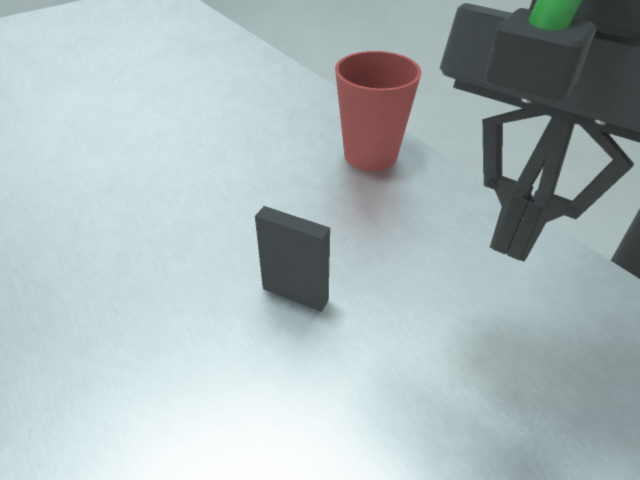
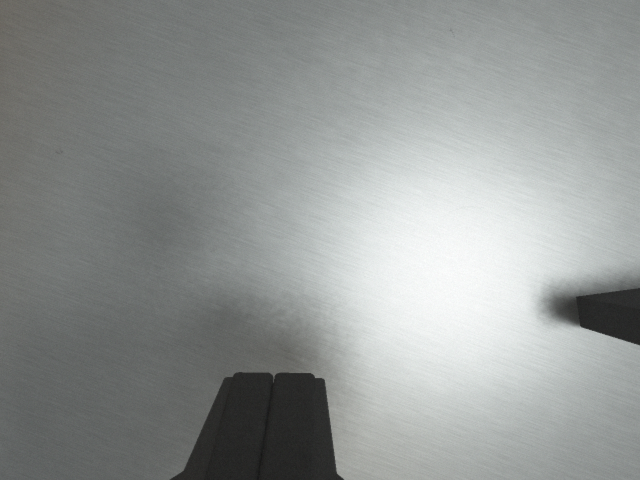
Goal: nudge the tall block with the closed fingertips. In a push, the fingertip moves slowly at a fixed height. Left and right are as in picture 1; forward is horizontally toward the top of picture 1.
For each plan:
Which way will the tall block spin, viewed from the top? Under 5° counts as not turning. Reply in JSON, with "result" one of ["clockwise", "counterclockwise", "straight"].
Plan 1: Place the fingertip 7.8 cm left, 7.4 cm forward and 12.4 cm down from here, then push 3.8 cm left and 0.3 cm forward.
{"result": "clockwise"}
